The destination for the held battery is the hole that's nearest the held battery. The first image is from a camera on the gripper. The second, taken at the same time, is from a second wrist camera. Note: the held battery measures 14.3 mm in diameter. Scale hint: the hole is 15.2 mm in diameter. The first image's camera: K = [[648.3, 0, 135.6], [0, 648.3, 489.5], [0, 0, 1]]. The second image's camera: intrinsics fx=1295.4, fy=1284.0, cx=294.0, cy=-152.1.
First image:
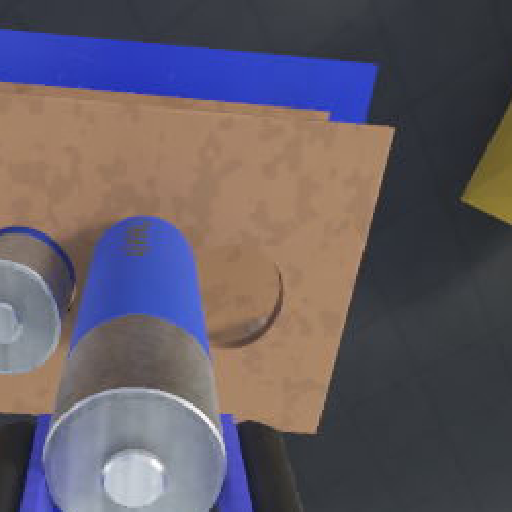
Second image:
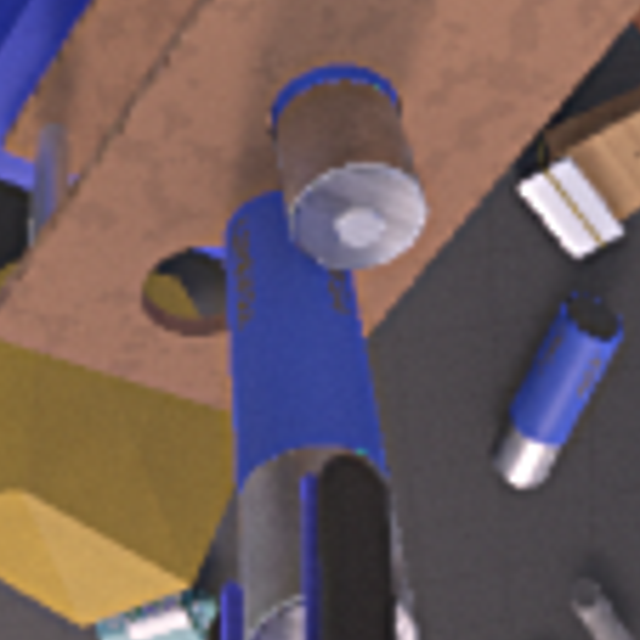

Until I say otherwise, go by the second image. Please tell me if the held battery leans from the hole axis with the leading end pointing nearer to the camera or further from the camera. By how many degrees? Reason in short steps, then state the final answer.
Leading end at (284, 235)
30 mm back along its center line: (308, 448)
If it were straight, that would be at (319, 456)
The difference has a component of 9.0 px nearer to the camera
At about 6.77 px/mm, that's 9.0 / 6.77 = 1.3 mm
Its rear end leans asin(1.3 / 30) = 2° that way, so its leading end points further from the camera
Final answer: 2° further
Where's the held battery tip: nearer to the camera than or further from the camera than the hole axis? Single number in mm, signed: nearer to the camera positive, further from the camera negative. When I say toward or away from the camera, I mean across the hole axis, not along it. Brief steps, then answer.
The second image: leading end at (284, 235), hole at (203, 292)
The first image: leading end at (143, 269), hole at (230, 299)
Let g be the gap along the axis, d the offset away from the second image's camera, and s the offset to the right in the second image
s ≈ 10.3 mm
In the second image it looks -5.4 mm out along the axis: 0.73 g + 0.69 d - 0.03 s = -5.4
In the first image it looks -9.4 mm across the axis (right is positive): 1.0 d - 0.09 s = -9.4
Solving: g = 1.0 mm, d = -8.5 mm
Final answer: 8.5
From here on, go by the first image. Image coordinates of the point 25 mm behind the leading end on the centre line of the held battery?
(139, 342)
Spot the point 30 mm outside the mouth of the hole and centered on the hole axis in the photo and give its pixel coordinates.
(264, 385)
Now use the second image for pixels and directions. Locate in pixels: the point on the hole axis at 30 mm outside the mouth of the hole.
(221, 517)
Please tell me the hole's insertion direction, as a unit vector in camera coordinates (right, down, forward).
[-0.12, -0.46, 0.88]
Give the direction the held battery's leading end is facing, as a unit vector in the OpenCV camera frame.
[-0.09, -0.42, 0.90]
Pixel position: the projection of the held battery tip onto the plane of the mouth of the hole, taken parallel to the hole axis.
(283, 229)
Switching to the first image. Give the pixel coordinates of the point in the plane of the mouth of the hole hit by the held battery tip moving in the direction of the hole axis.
(143, 267)
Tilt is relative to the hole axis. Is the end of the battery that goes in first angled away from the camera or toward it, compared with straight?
toward
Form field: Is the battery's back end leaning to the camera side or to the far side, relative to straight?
The back end leans 2° to the far side.
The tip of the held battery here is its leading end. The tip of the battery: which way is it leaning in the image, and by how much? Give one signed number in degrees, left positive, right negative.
-2°
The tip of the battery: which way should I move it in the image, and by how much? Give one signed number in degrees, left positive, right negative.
2°
